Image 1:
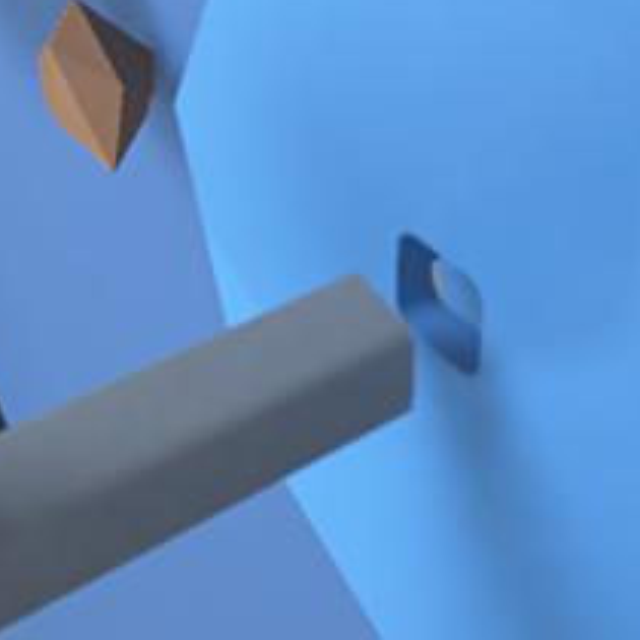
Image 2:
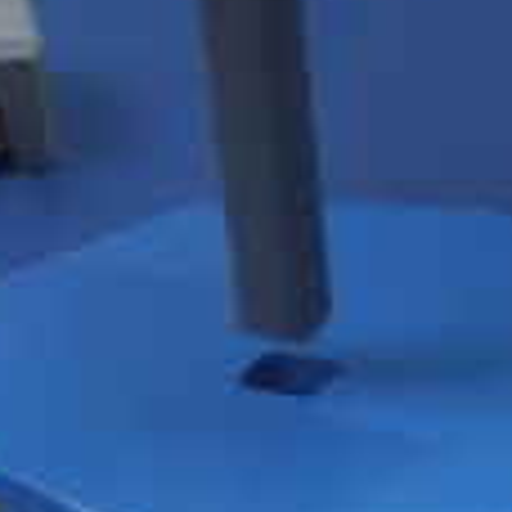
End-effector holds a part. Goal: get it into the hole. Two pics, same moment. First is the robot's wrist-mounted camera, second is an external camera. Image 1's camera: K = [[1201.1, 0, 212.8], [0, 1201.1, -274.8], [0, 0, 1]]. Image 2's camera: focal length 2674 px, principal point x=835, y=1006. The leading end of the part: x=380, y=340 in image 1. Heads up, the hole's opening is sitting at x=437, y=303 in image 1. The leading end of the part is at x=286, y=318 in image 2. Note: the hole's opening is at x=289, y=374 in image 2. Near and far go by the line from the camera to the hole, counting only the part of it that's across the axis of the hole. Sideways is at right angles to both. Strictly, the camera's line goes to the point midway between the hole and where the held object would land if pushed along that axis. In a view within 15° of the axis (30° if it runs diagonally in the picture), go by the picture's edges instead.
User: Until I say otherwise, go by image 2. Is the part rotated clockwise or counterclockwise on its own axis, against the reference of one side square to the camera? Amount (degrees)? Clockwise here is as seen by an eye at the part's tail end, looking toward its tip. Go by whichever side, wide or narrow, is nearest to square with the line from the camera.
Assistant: Clockwise, 27°

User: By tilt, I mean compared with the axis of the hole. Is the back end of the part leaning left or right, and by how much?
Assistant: Left, 2°

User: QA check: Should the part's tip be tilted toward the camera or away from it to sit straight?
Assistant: The tip should be tilted 7° toward the camera.

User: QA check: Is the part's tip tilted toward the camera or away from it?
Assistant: The tip is tilted 7° away from the camera.

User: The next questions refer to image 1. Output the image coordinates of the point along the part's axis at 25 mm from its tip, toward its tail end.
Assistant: x=56, y=500

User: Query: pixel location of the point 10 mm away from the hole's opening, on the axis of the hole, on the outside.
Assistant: x=337, y=366

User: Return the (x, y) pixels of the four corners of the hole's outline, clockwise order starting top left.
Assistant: x=398, y=222, x=484, y=288, x=478, y=387, x=394, y=315

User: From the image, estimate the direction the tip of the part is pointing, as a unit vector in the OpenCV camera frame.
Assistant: [0.87, -0.17, 0.45]

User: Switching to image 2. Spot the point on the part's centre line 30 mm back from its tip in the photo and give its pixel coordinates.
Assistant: x=252, y=30

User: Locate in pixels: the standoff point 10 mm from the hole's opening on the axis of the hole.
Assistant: x=282, y=280

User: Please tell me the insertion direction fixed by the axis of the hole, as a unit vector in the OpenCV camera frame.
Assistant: [-0.05, 0.78, 0.63]

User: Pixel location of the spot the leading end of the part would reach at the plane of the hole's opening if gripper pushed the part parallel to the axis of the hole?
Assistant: x=290, y=373

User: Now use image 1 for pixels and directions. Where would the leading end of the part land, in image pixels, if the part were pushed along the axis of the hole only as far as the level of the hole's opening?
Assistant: x=438, y=303
